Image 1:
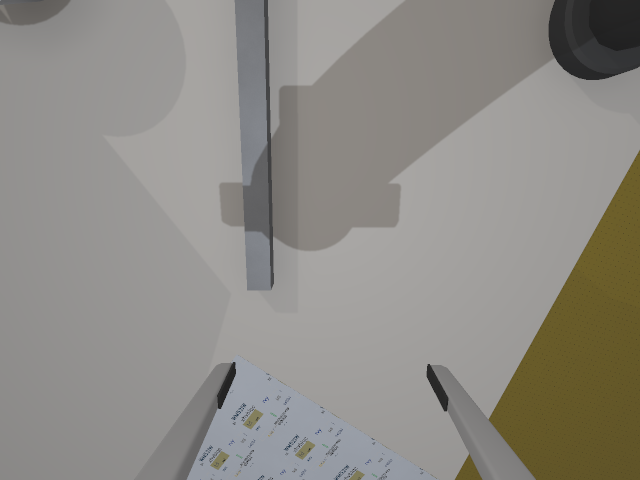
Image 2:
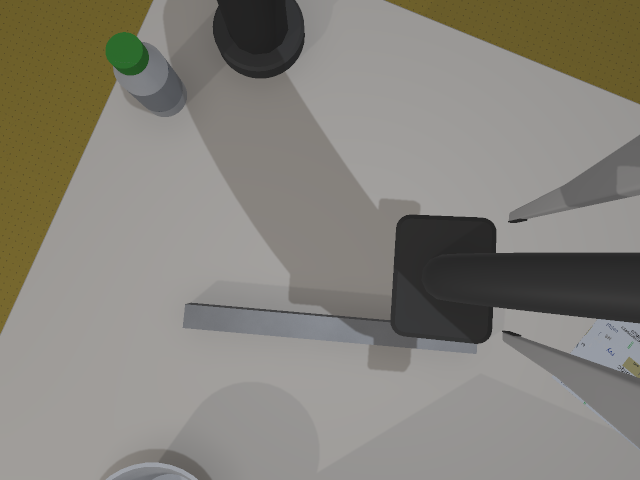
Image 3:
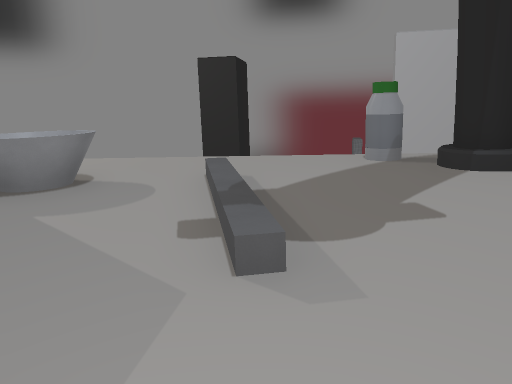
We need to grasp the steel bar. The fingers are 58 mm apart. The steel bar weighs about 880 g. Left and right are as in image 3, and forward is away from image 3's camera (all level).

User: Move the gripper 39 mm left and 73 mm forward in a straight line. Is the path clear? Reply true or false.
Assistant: true
